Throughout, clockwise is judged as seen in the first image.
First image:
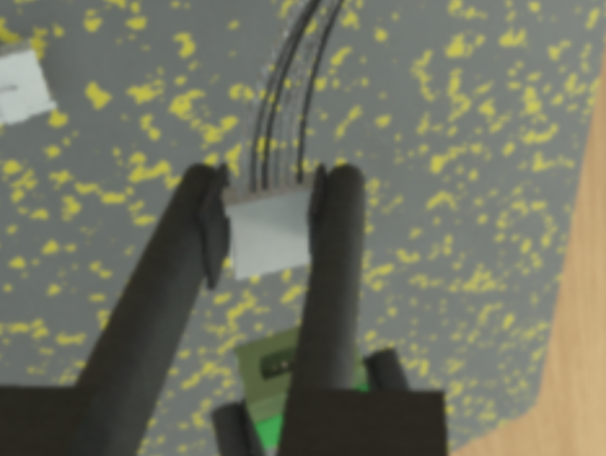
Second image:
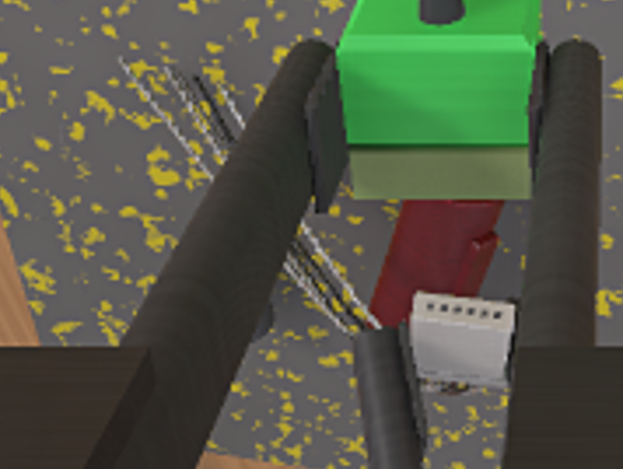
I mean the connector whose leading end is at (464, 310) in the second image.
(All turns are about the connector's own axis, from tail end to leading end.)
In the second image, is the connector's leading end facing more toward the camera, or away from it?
toward
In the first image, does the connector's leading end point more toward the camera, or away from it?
away
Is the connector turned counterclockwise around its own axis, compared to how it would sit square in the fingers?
yes
